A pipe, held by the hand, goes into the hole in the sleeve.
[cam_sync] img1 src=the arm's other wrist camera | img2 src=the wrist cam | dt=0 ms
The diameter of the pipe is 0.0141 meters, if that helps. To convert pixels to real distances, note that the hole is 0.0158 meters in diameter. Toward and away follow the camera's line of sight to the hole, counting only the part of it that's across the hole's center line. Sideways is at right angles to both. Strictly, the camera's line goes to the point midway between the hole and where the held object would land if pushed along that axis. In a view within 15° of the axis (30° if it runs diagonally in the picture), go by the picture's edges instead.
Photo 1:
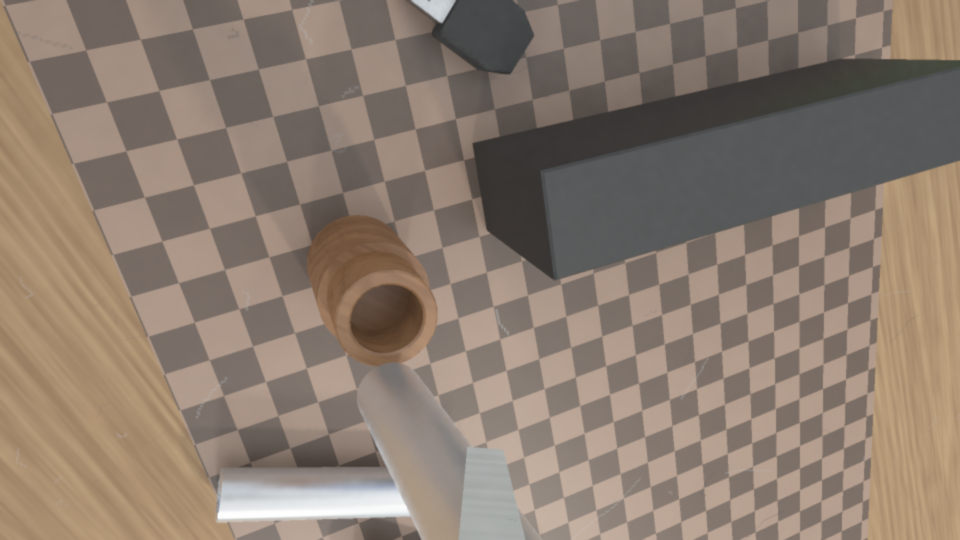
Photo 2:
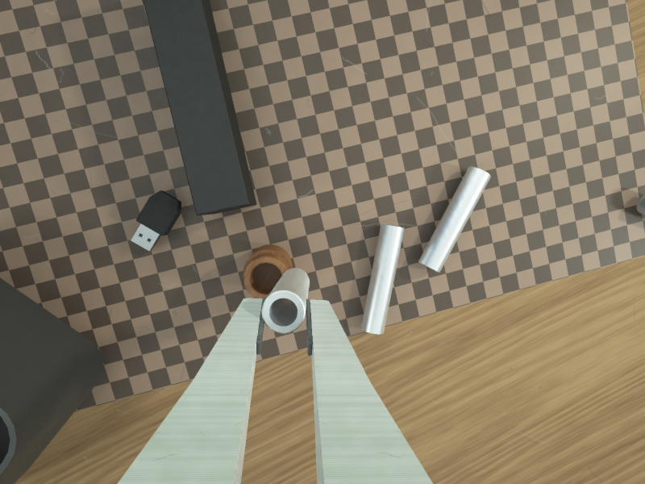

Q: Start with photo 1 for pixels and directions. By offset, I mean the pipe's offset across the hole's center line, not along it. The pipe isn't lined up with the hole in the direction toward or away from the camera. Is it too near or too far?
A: Too far
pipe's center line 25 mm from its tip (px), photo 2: [291, 291]
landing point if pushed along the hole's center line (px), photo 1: [384, 380]
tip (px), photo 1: [389, 393]
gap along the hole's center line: 6.0 mm
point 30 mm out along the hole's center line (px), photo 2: [261, 291]
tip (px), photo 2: [295, 282]
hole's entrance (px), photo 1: [387, 320]
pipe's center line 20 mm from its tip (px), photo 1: [416, 438]

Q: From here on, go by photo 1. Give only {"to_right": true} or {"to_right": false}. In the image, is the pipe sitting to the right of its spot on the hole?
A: {"to_right": false}

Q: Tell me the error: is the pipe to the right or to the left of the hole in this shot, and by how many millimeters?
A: To the left, 6.3 millimeters
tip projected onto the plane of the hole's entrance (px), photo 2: [295, 280]

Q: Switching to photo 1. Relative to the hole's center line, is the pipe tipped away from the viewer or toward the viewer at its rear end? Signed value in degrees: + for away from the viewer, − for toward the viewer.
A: -3

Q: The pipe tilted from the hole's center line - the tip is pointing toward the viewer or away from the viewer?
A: away
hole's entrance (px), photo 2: [266, 278]
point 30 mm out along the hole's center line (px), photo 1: [423, 385]
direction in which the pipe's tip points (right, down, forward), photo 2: [-0.02, -0.04, 1.00]

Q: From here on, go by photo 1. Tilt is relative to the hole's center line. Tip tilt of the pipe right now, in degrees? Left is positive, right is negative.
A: +4°
